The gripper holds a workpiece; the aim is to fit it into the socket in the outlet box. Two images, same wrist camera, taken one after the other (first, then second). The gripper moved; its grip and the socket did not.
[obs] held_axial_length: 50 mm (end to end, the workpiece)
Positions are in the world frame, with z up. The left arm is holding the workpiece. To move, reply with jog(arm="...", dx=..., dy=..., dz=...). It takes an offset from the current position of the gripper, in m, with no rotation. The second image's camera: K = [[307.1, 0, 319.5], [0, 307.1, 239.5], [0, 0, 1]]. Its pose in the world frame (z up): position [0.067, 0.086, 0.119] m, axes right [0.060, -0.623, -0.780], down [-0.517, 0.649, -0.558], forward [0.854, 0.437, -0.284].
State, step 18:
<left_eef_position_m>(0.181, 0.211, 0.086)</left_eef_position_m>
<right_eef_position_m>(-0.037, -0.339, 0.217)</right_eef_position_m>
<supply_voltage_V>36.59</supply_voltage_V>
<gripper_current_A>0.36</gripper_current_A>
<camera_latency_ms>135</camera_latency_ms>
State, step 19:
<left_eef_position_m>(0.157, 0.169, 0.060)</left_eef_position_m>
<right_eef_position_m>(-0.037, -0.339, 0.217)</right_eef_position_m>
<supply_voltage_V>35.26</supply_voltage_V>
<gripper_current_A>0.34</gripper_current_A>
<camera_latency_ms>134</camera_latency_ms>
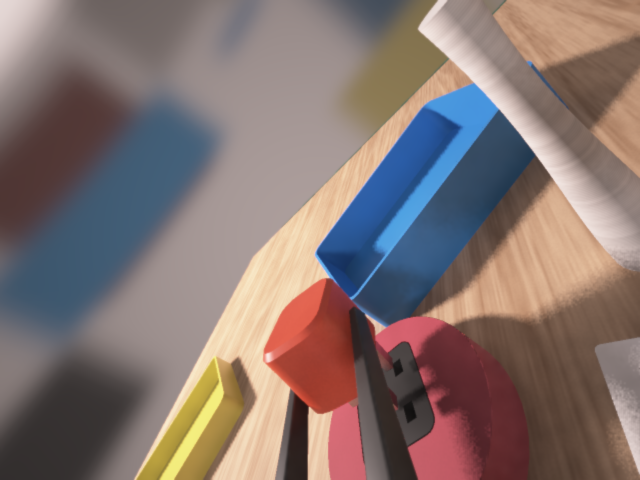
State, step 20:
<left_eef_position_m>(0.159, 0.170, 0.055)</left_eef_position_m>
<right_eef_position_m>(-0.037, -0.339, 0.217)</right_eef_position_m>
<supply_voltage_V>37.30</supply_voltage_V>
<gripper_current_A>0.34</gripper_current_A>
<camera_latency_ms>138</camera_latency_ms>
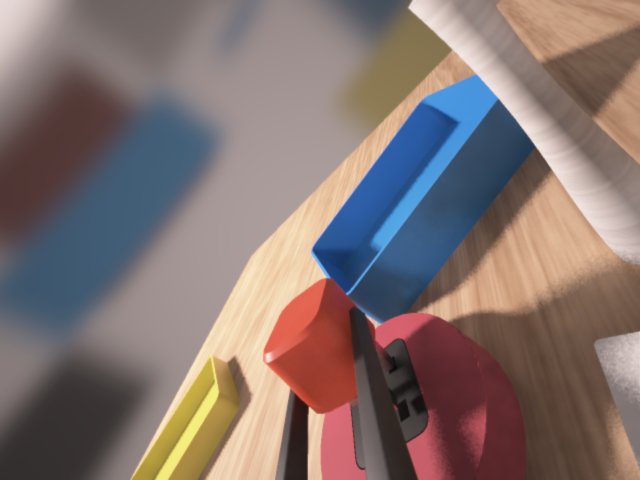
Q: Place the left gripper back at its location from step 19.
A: jog(arm="left", dx=-0.002, dy=-0.001, dz=0.005)
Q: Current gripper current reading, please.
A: 0.34 A
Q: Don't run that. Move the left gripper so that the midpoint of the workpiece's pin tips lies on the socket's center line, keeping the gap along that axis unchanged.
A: jog(arm="left", dx=0.000, dy=0.000, dz=0.000)
